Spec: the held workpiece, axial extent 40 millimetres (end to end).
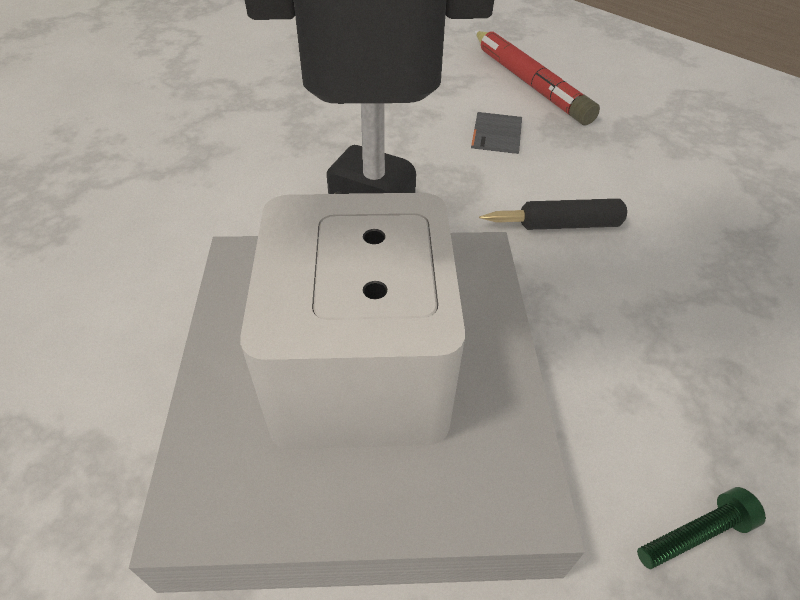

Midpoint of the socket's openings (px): (374, 262)
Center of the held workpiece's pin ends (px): (373, 150)
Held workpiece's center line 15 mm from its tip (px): (372, 83)
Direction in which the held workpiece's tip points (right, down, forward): [-0.01, 0.70, 0.71]
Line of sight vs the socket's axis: 45°
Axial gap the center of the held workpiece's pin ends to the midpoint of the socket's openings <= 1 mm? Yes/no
No
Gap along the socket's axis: 30.4 mm
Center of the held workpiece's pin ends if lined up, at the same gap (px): (372, 160)
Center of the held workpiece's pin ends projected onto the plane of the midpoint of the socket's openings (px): (375, 252)
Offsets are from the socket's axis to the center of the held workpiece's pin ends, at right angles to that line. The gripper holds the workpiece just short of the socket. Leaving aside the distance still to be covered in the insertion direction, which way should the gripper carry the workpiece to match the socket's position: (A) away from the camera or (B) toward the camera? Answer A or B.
B
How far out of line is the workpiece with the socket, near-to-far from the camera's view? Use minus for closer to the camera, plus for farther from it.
+3.6 mm
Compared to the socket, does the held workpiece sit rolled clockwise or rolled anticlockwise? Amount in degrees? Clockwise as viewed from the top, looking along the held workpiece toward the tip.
0°
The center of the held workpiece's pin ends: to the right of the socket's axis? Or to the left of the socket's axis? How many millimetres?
0.3 mm right
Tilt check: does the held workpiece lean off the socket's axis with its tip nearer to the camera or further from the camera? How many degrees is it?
4° nearer
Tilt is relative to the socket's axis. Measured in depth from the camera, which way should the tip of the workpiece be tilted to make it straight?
Away from the camera
